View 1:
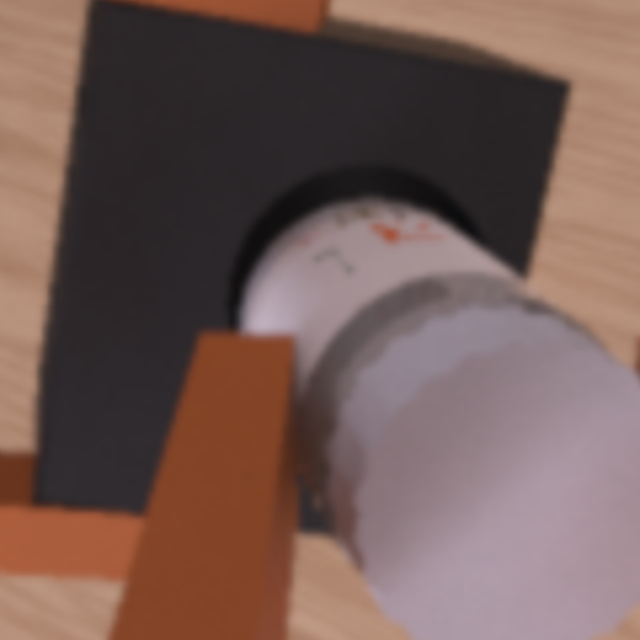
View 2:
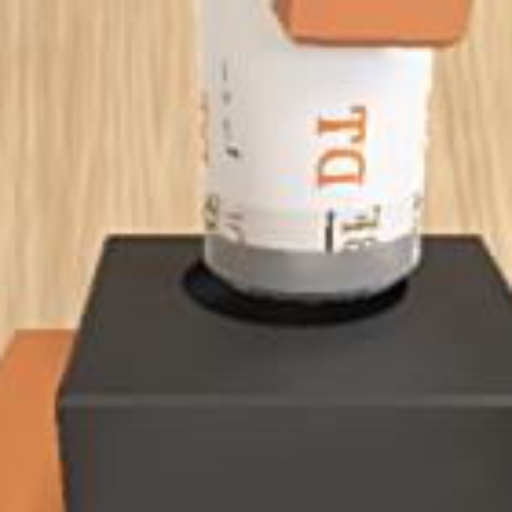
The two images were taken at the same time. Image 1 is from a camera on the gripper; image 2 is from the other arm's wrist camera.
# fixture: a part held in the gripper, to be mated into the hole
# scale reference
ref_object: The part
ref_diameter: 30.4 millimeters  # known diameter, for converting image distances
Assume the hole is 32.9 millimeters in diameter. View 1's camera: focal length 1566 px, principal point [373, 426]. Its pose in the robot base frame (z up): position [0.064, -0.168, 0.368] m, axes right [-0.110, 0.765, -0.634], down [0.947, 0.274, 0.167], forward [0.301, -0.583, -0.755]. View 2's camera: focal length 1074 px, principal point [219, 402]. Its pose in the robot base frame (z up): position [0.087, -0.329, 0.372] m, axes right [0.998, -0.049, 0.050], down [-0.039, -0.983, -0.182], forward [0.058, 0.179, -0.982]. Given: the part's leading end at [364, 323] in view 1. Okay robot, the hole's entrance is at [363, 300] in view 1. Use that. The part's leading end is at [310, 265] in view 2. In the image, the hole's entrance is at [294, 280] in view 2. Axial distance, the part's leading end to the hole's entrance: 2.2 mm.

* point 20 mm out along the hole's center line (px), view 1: [396, 344]
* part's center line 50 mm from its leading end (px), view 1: [477, 454]
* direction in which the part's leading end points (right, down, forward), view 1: [-0.21, -0.30, 0.93]
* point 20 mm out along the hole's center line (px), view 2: [298, 144]
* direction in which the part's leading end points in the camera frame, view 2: [0.03, 0.88, 0.47]
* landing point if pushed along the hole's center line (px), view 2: [309, 279]
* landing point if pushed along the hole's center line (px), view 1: [360, 318]
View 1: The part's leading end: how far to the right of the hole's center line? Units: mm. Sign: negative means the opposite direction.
-0.3
